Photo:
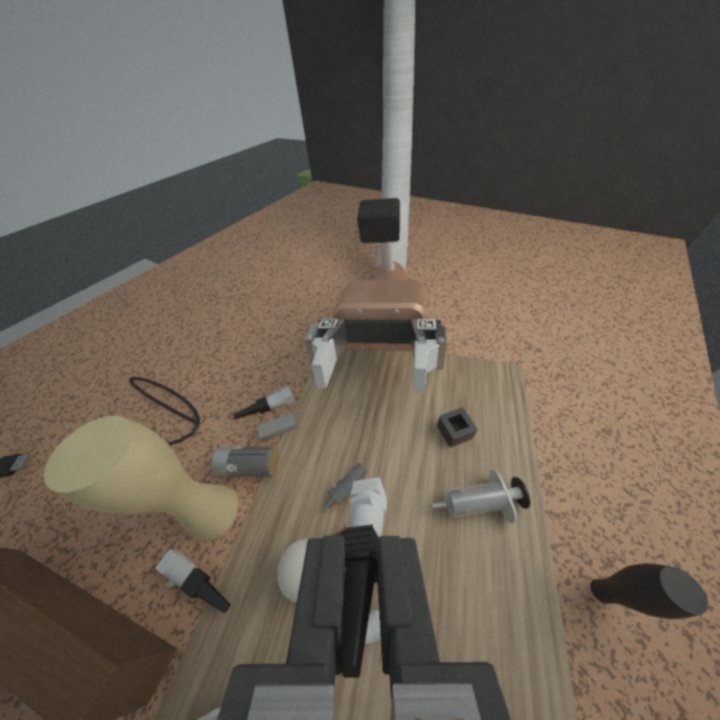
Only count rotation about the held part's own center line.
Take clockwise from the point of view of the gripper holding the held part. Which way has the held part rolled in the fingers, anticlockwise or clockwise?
Anticlockwise
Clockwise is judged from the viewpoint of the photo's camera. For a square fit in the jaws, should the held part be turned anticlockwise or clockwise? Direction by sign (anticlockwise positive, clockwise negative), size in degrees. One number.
-16.9
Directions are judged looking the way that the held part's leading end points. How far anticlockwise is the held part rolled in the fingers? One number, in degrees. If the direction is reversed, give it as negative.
16.9
